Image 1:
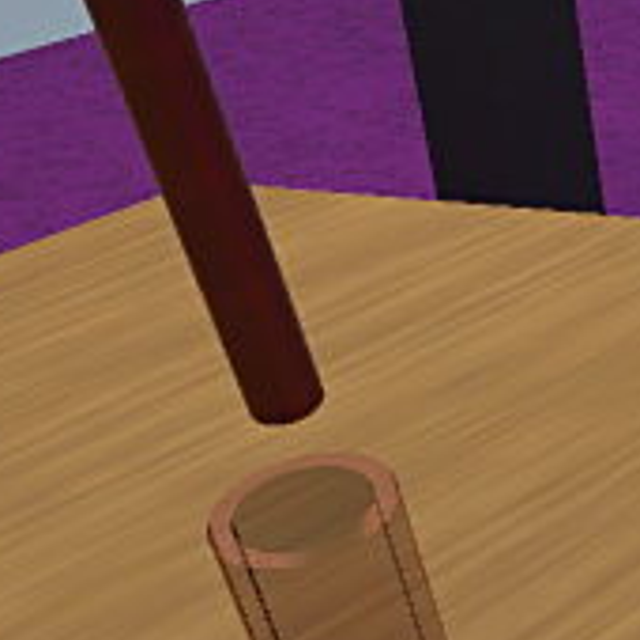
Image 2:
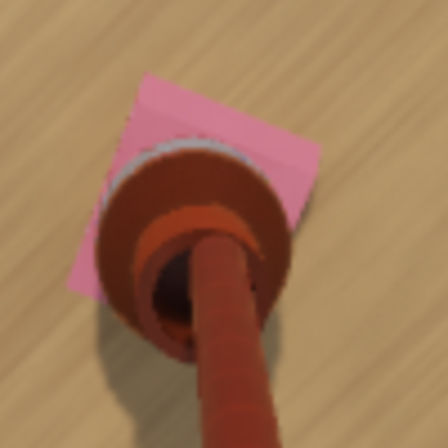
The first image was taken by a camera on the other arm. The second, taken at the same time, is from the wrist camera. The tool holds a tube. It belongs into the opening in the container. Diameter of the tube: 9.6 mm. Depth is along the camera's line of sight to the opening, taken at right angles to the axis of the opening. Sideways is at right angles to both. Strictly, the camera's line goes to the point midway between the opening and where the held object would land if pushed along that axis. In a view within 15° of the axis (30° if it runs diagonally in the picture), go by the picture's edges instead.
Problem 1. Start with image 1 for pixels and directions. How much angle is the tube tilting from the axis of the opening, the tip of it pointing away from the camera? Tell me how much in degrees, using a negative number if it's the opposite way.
4.6
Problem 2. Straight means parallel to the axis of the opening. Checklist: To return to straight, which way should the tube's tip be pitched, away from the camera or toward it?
The tip should be pitched 4.6° toward the camera.
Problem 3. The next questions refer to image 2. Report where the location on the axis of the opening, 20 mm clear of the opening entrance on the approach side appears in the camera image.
(208,320)
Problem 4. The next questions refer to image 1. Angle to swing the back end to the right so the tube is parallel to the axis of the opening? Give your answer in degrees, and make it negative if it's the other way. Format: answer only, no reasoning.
1.3
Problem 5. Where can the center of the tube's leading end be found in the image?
(286,401)
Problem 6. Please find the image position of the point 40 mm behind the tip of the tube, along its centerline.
(169,92)
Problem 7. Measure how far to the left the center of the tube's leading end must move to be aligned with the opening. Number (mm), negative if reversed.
2.6
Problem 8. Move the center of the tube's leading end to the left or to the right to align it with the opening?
left
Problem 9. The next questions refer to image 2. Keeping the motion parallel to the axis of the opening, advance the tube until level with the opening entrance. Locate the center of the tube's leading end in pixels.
(214,253)
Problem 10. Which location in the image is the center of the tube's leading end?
(217,262)
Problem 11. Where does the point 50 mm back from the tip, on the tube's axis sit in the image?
(228,348)
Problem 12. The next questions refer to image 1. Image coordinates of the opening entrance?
(302,508)
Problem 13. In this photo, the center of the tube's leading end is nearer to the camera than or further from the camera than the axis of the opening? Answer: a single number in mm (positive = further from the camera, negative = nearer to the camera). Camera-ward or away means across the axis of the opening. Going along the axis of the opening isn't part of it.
7.6
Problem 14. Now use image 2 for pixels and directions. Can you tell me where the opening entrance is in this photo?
(203,298)
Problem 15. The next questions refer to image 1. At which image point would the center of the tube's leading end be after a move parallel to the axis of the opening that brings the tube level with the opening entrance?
(311,471)
